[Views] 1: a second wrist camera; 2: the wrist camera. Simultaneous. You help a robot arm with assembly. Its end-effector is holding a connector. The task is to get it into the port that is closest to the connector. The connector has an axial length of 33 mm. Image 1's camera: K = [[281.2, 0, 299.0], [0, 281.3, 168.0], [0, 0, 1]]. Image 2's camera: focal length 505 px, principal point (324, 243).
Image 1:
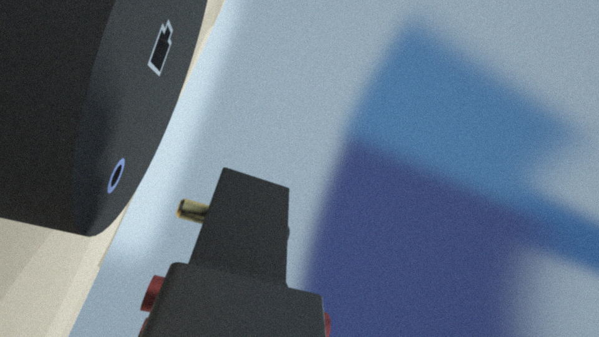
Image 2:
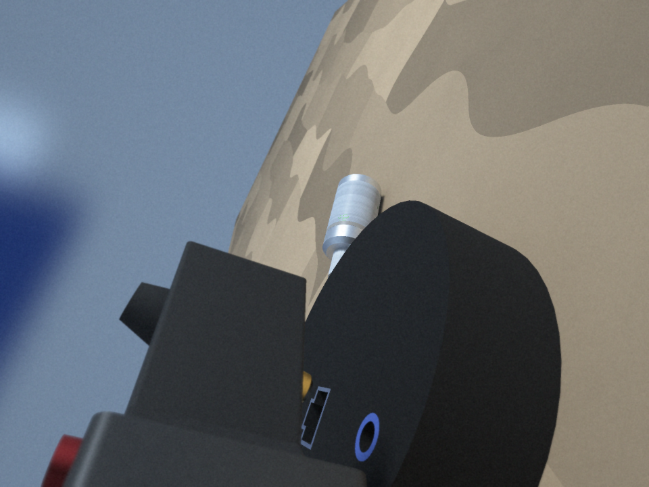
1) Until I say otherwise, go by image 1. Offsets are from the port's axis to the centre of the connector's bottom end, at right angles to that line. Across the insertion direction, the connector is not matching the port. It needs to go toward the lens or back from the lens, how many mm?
Toward the lens, 5 mm.
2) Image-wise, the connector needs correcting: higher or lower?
Higher
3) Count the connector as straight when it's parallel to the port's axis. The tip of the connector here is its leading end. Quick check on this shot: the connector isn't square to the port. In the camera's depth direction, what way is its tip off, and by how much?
Toward the camera, 6°
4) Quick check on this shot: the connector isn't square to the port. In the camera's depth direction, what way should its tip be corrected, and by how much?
Away from the camera, 6°
